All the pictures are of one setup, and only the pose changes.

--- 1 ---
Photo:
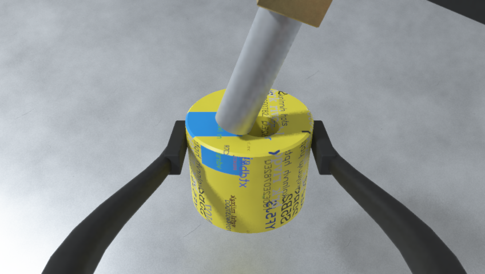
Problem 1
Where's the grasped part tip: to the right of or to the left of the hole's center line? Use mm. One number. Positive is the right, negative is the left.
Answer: -10.6
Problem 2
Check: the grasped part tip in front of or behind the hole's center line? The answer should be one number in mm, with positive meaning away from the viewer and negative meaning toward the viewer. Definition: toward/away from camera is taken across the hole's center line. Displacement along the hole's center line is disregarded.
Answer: -5.2
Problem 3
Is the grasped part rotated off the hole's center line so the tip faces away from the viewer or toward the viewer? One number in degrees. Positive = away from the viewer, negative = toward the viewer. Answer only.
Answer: 3
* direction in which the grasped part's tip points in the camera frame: [-0.34, 0.73, 0.59]

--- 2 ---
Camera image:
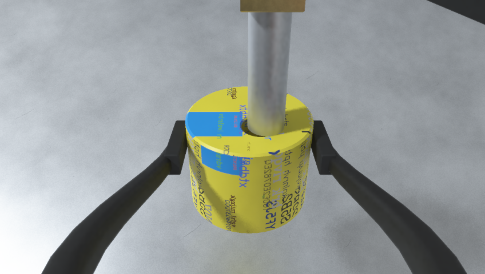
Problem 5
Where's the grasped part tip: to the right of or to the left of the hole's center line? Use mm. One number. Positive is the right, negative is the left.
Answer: 2.2
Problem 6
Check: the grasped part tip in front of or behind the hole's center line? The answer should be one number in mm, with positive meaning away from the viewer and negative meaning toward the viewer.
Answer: -0.5
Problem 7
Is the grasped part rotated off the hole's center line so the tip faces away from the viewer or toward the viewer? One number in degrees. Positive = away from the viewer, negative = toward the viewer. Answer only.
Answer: 0
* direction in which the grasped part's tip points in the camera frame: [0.00, 0.82, 0.58]

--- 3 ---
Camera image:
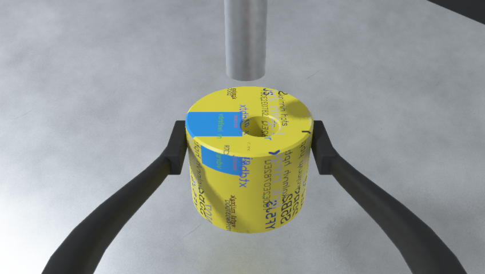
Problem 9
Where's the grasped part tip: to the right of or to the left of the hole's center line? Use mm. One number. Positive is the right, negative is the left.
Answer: -6.1
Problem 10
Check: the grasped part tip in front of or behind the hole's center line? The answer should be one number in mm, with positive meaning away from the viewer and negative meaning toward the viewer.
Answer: 3.1
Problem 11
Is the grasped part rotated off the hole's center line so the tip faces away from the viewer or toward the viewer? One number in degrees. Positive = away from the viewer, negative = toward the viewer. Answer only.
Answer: 0
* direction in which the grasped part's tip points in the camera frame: [0.00, 0.81, 0.58]
